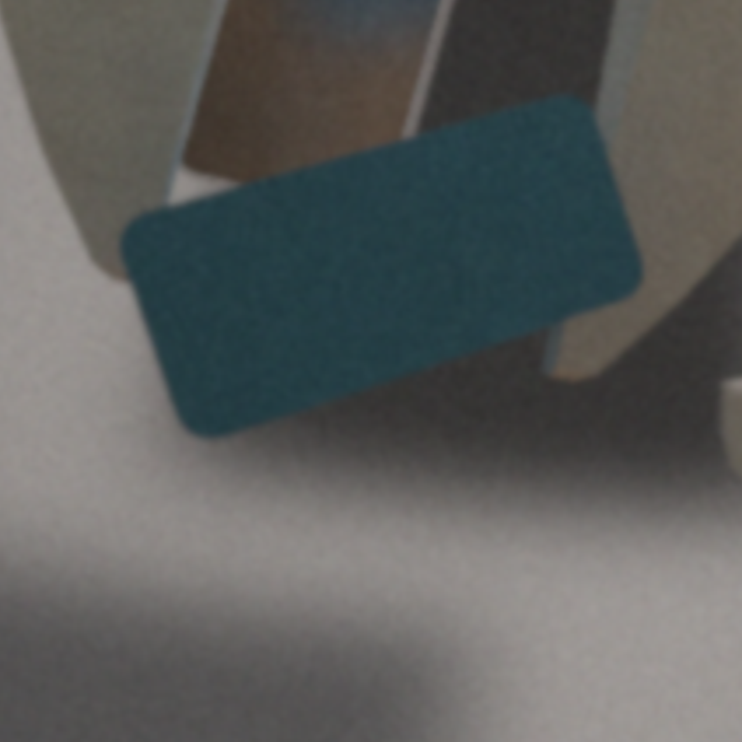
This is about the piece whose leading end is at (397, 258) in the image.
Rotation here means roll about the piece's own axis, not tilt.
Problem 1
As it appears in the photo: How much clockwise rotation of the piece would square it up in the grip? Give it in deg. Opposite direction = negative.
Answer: 32
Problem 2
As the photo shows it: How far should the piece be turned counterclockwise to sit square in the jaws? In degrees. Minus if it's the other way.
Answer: -32
